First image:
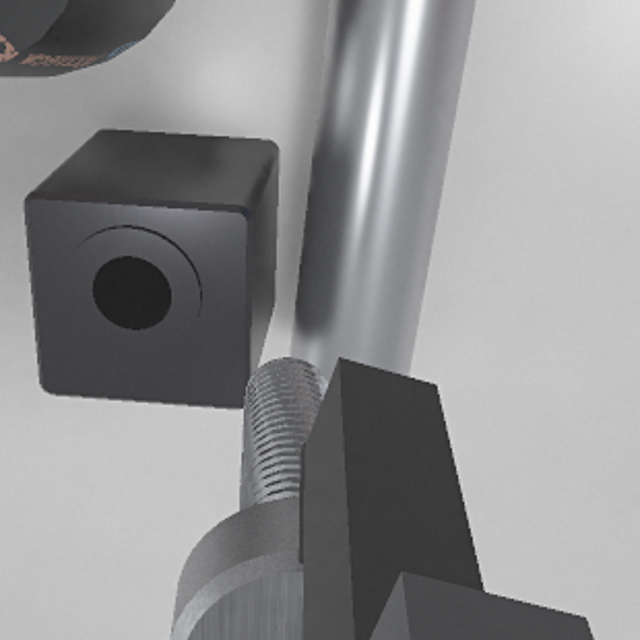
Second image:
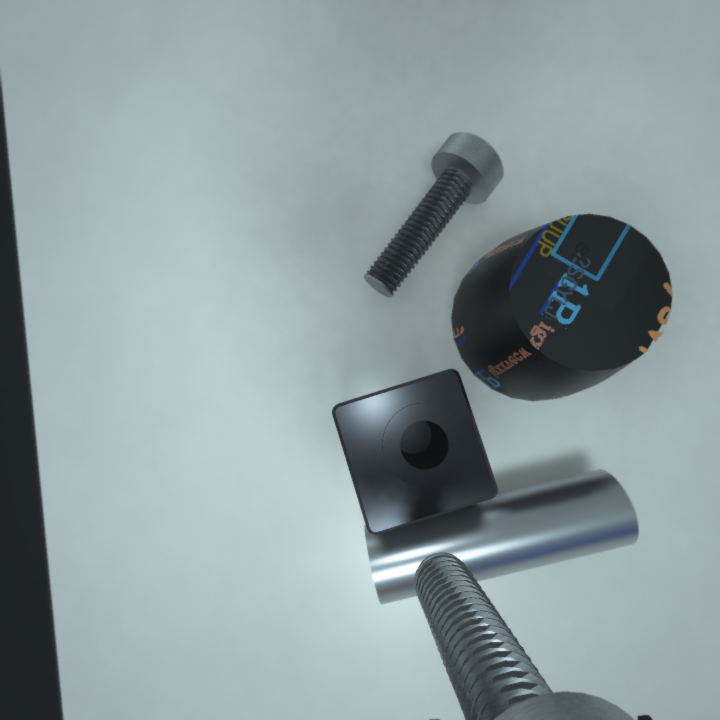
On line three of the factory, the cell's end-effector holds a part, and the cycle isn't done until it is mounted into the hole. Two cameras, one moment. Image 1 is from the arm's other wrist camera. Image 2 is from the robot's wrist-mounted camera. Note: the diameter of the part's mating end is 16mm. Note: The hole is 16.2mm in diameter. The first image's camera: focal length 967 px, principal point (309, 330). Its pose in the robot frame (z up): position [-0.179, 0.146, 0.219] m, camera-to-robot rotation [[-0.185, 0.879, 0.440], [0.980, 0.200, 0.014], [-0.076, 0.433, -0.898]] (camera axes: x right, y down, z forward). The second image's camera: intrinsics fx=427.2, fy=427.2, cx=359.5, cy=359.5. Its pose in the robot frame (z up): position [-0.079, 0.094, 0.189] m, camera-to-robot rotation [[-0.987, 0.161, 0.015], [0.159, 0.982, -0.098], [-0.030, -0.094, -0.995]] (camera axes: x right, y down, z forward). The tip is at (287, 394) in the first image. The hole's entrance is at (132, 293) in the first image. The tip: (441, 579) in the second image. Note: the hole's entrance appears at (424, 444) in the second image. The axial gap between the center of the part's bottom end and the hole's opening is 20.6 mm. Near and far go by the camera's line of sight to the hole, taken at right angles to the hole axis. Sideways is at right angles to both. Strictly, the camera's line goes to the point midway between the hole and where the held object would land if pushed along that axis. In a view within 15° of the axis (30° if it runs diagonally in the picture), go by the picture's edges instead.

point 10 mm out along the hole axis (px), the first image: (119, 314)
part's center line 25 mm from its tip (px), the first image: (290, 461)
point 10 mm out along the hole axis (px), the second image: (428, 448)
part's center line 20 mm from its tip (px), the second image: (464, 622)
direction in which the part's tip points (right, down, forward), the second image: [-0.08, 0.01, 1.00]
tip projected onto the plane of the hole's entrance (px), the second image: (431, 553)
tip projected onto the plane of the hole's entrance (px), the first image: (297, 344)

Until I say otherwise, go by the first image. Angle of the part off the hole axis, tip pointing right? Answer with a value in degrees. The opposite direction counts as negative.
-5

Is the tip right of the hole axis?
yes

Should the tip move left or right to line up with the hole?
left

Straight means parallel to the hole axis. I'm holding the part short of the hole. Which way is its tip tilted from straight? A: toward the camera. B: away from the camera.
B

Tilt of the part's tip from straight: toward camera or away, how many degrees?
Away, 6°
